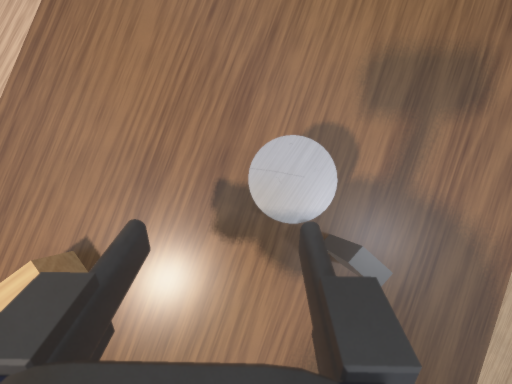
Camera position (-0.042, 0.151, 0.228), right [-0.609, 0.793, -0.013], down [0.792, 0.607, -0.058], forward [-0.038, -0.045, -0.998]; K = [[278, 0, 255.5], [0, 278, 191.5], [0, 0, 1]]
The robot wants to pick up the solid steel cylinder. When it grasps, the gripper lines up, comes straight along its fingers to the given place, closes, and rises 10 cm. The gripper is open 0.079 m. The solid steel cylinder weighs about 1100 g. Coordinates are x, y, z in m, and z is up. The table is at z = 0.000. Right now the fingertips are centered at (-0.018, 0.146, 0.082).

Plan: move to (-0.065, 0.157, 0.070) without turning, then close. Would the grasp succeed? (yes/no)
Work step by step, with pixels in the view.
Open fingertips: (222, 180) and (361, 182)
Their height above the table: 0.070 m
Way in: clear.
The fingers overlap it by 0.021 m from their tips.
Width at the pads: 0.046 m
Once gripped, the pads press on it head-on.
Weight: about 1100 g
Center of mass: (285, 185)
The pads can hold that.
Answer: yes

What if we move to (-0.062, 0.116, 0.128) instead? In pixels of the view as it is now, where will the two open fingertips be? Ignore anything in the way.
(110, 105) and (323, 106)

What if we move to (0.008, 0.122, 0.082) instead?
(82, 249) and (232, 251)

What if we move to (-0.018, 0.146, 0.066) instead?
(159, 234) and (295, 236)

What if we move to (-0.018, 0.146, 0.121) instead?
(108, 248) and (313, 251)
